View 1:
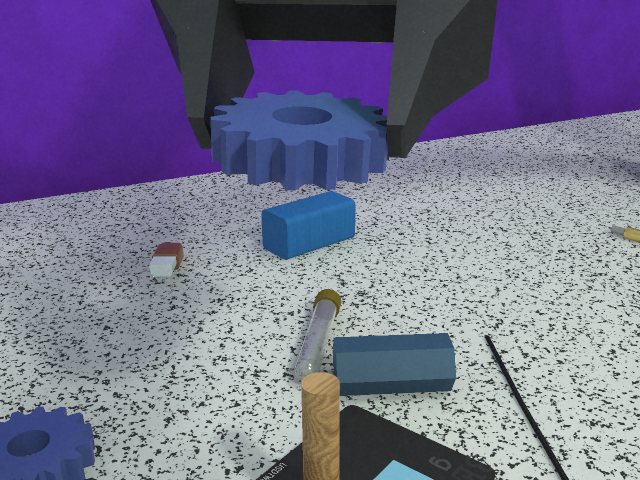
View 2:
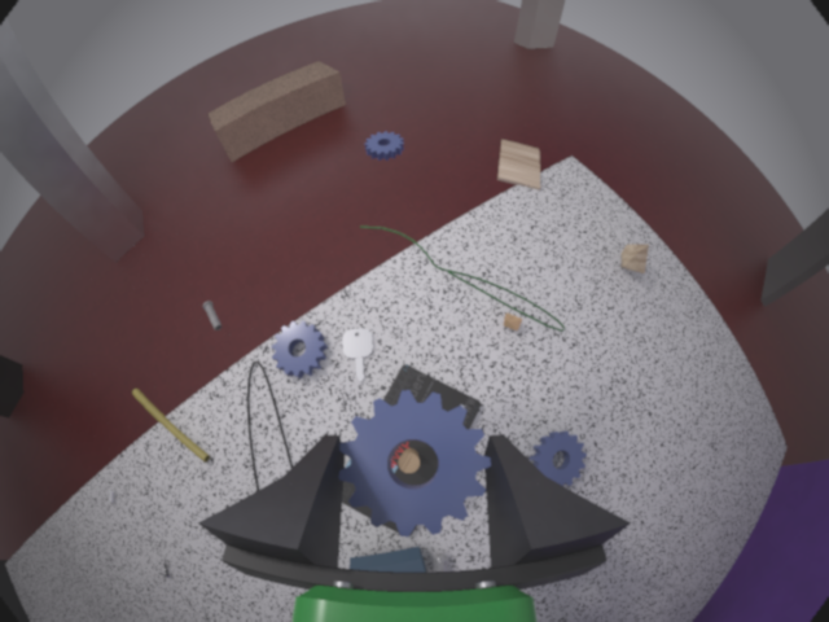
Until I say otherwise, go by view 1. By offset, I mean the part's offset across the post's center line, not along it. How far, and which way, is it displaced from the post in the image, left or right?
5 mm left

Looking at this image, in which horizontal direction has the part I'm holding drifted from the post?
To the left.

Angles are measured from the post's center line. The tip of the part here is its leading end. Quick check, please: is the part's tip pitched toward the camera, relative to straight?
No

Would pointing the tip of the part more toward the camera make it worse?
No

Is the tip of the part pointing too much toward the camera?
No

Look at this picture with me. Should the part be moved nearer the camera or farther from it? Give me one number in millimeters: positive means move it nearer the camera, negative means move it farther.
-7 mm

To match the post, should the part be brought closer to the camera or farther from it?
Farther

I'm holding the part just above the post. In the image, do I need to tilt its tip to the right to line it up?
Yes
